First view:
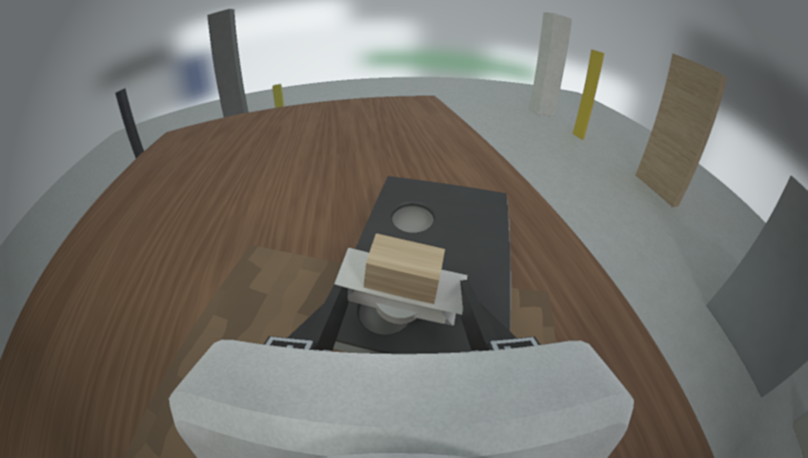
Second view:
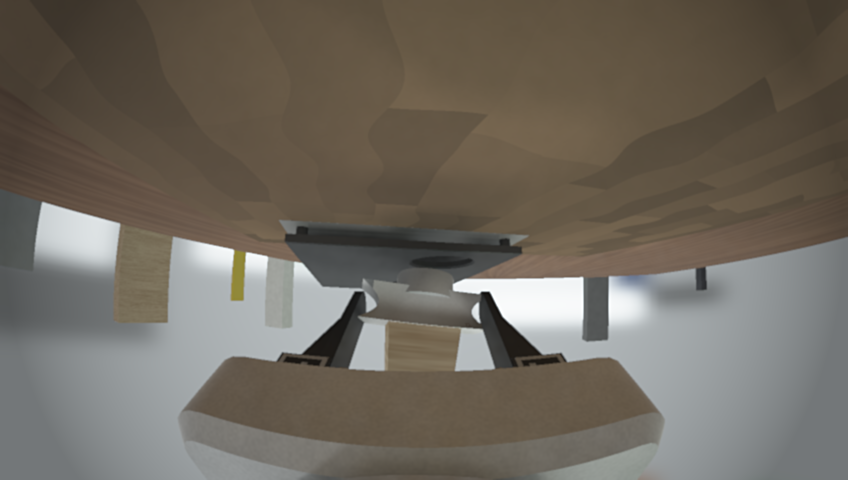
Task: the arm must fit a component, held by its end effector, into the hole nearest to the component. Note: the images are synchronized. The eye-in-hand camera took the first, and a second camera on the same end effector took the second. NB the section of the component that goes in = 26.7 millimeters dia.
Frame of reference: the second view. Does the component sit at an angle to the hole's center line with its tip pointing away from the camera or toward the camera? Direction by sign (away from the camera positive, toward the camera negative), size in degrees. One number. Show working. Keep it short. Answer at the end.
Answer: If it were straight, the component would be seen about 81° from end-on
It's seen about 73° from end-on
Its back end leans 81 - 73 = 8° toward the camera, so its tip points away from the camera
Answer: 8
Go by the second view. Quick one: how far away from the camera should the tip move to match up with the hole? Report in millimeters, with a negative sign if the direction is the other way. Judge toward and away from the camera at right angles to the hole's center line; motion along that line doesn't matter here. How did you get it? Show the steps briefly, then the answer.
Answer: The second view: tip at (425, 276), hole at (441, 263)
The first view: tip at (399, 300), hole at (385, 309)
Let g be the gap along the axis, d the offset away from the second view's camera, and s the offset to the right in the second view
s ≈ -7.6 mm
In the second view it looks 6.2 mm out along the axis: 0.98 g + 0.2 d + 0.01 s = 6.2
In the first view it looks 3.6 mm out along the axis: 0.48 g + 0.87 d + 0.09 s = 3.6
Solving: g = 6.1 mm, d = 1.6 mm
Answer: -1.6
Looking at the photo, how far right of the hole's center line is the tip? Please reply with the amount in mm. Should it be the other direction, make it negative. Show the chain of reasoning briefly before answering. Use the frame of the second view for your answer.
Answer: Tip at (425, 276), hole at (441, 263)
Gap along the axis ≈ 6.0 mm
Pushed straight in, it lands at (425, 264)
Its miss has a component of 16.1 px left
Scale that way ≈ 2.1 px/mm
Offset = 16.1 / 2.1 = 7.7 mm
Answer: -7.7
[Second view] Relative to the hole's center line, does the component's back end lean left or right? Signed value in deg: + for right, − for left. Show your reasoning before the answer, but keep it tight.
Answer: Tip at (425, 276)
30 mm back along its center line: (421, 339)
If it were straight, that would be at (426, 340)
The difference has a component of 4.8 px left
At about 2.2 px/mm, that's 4.8 / 2.2 = 2.2 mm
Its back end leans asin(2.2 / 30) = 4° that way, so its tip points right
Answer: -4
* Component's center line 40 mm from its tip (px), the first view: (405, 263)
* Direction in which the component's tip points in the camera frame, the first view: [-0.07, 0.59, 0.81]
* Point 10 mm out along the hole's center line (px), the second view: (442, 284)
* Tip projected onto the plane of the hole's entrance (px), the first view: (399, 305)
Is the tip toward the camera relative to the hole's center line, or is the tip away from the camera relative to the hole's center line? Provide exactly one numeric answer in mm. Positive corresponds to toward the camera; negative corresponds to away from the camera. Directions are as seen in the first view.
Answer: -1.2
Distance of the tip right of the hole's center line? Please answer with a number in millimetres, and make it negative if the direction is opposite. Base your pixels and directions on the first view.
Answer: 7.7
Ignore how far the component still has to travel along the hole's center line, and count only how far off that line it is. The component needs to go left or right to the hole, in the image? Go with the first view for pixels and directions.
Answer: Left
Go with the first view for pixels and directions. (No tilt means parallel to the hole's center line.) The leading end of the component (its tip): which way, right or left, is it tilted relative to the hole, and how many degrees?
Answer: Left, 4°
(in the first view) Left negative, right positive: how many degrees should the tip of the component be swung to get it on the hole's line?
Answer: 4°
